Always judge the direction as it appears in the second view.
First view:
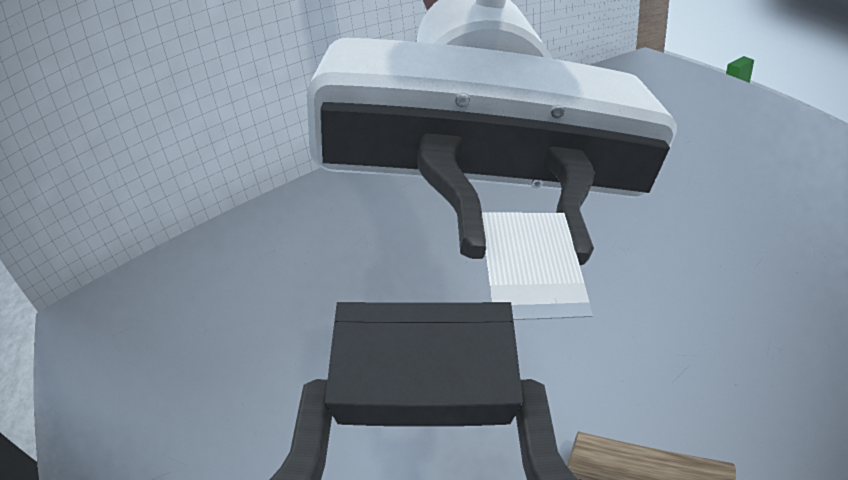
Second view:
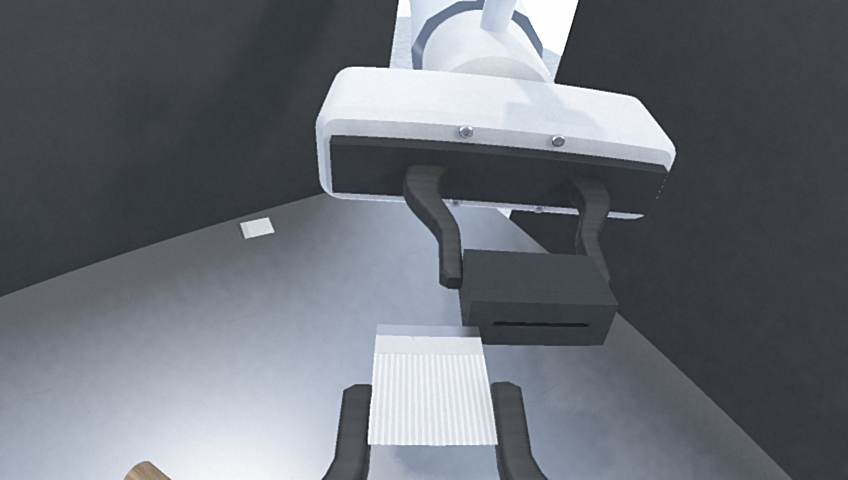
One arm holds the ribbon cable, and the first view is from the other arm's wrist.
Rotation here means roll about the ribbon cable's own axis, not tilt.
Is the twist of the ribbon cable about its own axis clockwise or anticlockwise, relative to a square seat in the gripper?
clockwise
